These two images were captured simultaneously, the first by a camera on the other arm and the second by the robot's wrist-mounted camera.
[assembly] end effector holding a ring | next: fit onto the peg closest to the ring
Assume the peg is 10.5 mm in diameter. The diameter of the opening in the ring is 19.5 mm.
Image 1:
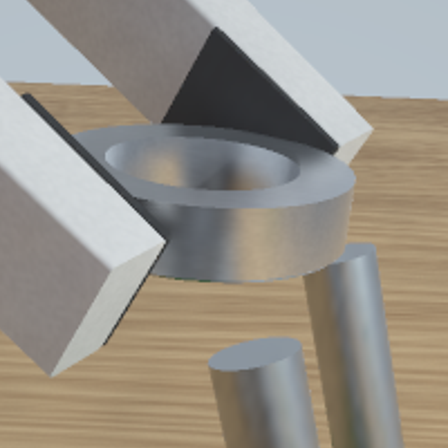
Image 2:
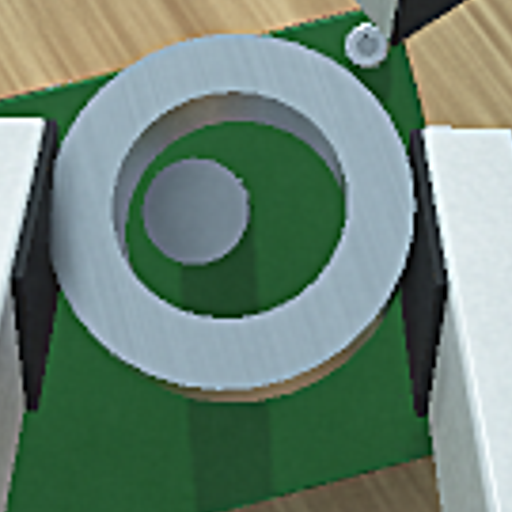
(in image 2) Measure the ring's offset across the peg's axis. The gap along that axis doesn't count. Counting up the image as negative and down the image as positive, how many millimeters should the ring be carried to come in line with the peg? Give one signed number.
-1.1 mm
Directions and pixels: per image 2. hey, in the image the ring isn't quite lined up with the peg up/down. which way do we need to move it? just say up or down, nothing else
up
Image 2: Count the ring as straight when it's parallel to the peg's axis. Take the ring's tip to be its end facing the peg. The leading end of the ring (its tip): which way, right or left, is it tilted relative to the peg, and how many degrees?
Right, 4°
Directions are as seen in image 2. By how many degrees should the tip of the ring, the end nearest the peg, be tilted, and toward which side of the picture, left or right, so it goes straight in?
4° to the left
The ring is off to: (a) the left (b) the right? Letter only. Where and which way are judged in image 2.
b
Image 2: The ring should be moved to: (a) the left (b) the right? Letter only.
a
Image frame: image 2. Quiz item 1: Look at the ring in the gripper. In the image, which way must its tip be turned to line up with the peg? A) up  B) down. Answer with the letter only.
A
